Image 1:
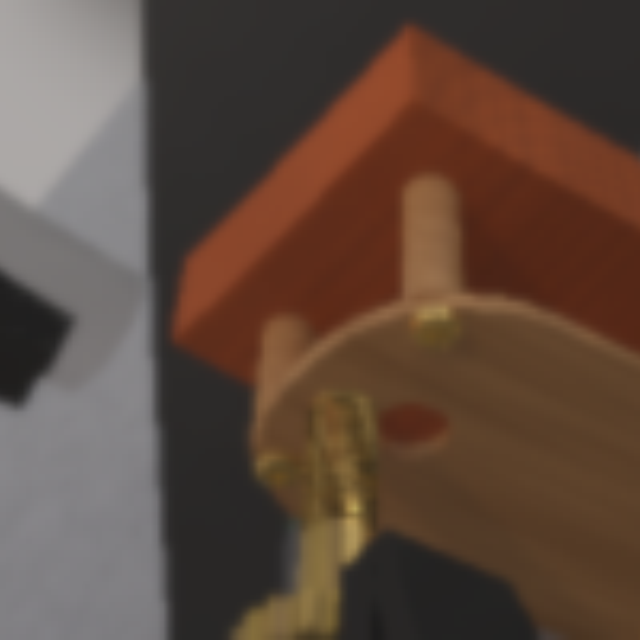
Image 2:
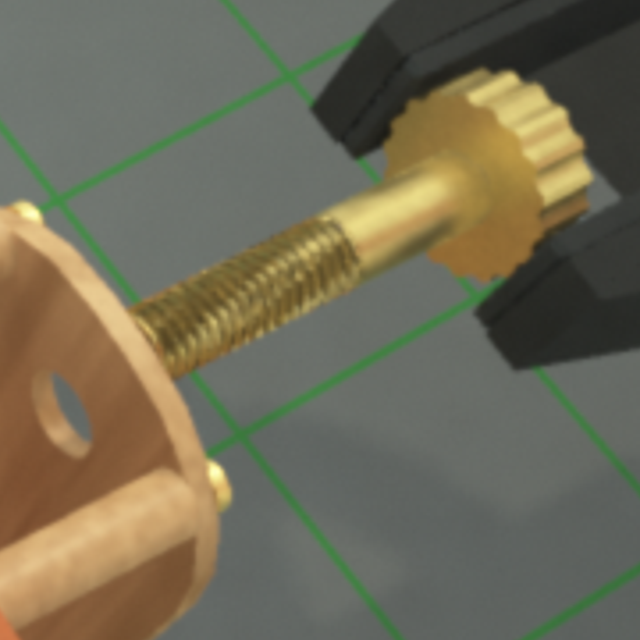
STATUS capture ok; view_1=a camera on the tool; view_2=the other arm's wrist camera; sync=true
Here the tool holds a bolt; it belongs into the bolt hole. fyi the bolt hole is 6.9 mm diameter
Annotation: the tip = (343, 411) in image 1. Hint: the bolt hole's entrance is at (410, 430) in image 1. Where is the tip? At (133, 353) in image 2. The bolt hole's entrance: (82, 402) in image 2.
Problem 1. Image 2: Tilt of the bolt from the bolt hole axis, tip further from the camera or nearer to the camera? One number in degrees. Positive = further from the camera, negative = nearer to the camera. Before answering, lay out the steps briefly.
Tip at (133, 353)
30 mm back along its center line: (479, 178)
If it were straight, that would be at (479, 178)
The difference has a component of 0.0 px further from the camera
At about 10.35 px/mm, that's 0.0 / 10.35 = 0.0 mm
Its rear end leans asin(0.0 / 30) = 0° that way
Final answer: 0
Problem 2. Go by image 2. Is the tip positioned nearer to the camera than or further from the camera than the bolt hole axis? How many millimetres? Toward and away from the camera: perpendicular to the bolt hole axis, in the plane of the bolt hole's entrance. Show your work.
Image 2: tip at (133, 353), bolt hole at (82, 402)
Image 1: tip at (343, 411), bolt hole at (410, 430)
Let g be the gap along the axis, d the offset away from image 2's camera, and s the offset downward in image 2
s ≈ -1.4 mm
In image 2 it looks 4.5 mm out along the axis: 0.89 g - 0.46 d = 4.5
In image 1 it looks -5.6 mm across the axis (right is positive): 0.92 d - 0.4 s = -5.6
Solving: g = 1.6 mm, d = -6.7 mm
Final answer: Nearer, 6.7 mm
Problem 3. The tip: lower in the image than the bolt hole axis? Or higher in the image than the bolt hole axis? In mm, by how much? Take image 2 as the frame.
Higher, 1.4 mm
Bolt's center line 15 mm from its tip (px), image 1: (339, 528)
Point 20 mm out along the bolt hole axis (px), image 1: (414, 589)
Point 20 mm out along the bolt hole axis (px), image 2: (306, 288)
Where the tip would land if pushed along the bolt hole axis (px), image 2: (114, 362)
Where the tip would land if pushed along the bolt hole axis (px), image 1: (343, 400)
